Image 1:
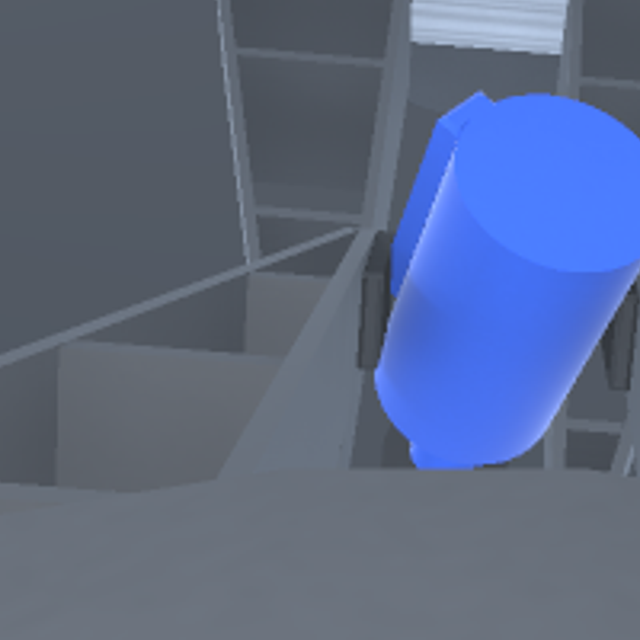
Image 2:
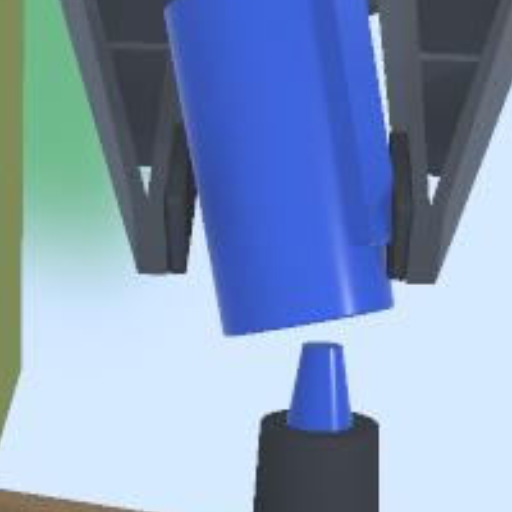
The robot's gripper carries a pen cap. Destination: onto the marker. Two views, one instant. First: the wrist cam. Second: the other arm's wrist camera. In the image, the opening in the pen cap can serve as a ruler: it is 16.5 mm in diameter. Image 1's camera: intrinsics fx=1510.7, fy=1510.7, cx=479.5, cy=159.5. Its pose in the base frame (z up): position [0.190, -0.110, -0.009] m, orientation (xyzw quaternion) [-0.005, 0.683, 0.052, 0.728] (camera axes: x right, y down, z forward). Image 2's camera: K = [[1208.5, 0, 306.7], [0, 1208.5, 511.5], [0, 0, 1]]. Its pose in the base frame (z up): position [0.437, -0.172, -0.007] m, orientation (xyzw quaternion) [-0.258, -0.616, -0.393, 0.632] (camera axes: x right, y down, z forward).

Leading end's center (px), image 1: [465, 381]
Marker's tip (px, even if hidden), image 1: [448, 396]
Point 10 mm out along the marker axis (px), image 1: [453, 330]
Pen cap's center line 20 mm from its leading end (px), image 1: [517, 273]
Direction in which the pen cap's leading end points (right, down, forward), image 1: [-0.25, 0.62, 0.75]
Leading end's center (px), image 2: [309, 322]
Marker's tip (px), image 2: [322, 345]
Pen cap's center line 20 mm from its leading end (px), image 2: [277, 137]
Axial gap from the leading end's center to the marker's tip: 2.5 mm
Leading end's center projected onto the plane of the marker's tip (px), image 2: [308, 345]
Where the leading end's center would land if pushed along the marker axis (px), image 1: [464, 397]
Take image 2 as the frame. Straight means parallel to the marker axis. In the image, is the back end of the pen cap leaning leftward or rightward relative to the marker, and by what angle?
Leftward, 12°
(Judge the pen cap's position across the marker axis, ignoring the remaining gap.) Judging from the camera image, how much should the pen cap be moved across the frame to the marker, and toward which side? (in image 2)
1.6 mm toward the right
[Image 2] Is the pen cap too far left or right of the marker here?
left
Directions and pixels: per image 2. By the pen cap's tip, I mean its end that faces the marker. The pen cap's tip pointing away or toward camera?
toward
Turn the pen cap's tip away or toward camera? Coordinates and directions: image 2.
away
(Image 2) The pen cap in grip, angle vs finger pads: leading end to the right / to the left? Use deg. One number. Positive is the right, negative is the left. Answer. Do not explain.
12
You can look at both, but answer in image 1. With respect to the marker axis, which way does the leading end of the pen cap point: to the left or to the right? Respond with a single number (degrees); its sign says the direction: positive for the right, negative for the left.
-12
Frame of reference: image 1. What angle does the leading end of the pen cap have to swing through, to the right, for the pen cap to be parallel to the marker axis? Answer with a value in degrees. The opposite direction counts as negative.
12
